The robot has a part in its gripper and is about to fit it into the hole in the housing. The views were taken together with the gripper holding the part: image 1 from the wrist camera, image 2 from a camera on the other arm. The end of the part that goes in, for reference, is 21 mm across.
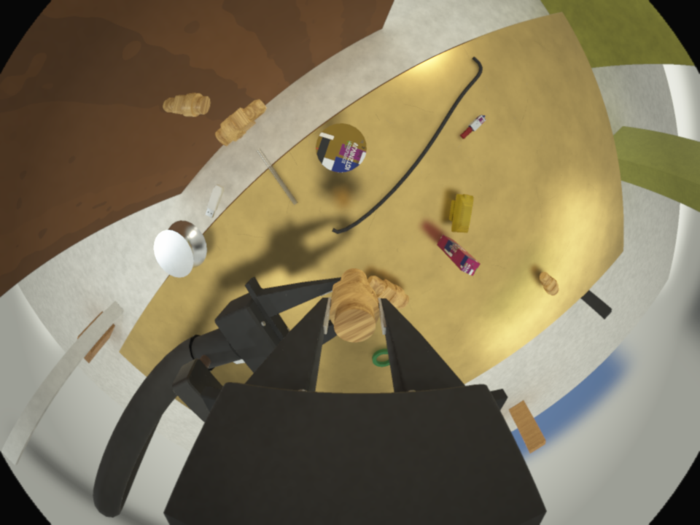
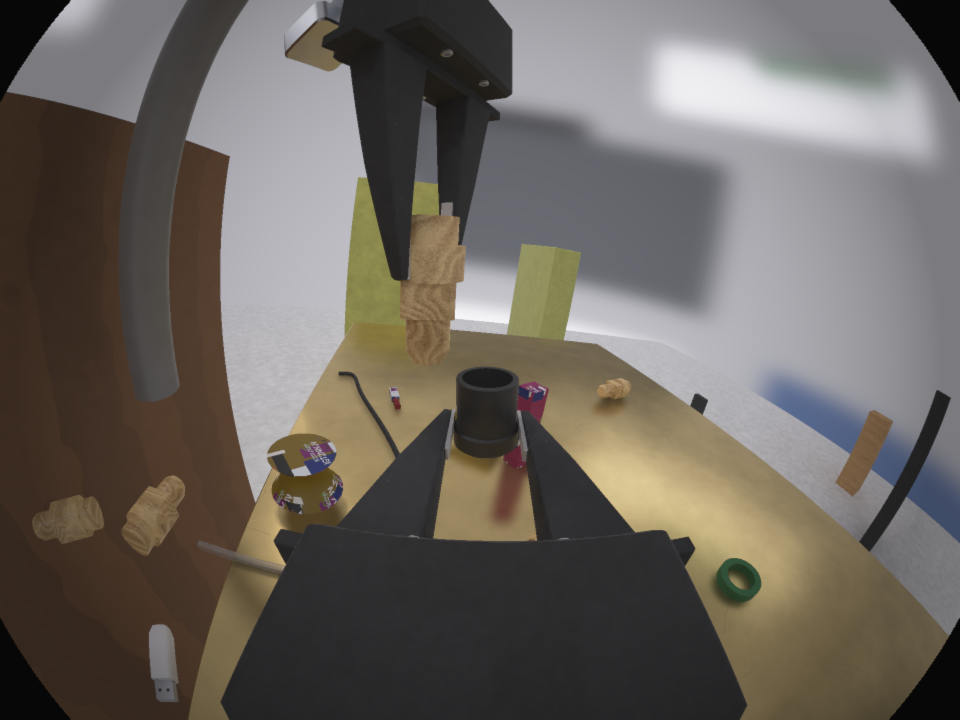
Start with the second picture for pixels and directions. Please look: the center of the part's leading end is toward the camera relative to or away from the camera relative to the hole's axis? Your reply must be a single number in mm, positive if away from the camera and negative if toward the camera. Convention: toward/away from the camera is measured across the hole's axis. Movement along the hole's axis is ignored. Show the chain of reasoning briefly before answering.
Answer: The second picture: leading end at [427, 359], hole at [487, 377]
The first picture: leading end at [353, 277], hole at [353, 309]
Let g be the gap along the axis, d the offset away from the second picture's camera, and s the offset to the right in the second picture
s ≈ -28.1 mm
In the second picture it looks 7.7 mm out along the axis: 0.92 g + 0.38 d + 0.04 s = 7.7
In the first picture it looks 0.7 mm across the axis (right is positive): 0.88 d + 0.48 s = 0.7
Solving: g = 2.9 mm, d = 16.1 mm
Answer: 16.1
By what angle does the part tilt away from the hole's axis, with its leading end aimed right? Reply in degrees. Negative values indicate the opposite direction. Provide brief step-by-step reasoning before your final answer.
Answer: Leading end at [427, 359]
50 mm back along its center line: [430, 255]
If it were straight, that would be at [425, 255]
The difference has a component of 4.4 px right
At about 2.2 px/mm, that's 4.4 / 2.2 = 2.0 mm
Its back end leans asin(2.0 / 50) = 2° that way, so its leading end points left
Answer: -2
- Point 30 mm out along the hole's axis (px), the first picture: [353, 328]
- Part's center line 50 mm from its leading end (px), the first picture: [354, 310]
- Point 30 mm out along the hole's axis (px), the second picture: [489, 311]
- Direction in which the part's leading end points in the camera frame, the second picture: [-0.06, 0.93, 0.35]
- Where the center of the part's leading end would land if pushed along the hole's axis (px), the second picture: [427, 364]
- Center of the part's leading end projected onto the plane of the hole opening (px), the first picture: [353, 275]
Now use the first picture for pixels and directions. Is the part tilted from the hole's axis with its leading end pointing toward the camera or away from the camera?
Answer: Toward
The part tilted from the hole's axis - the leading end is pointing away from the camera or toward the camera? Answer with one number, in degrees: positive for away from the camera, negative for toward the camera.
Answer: -2
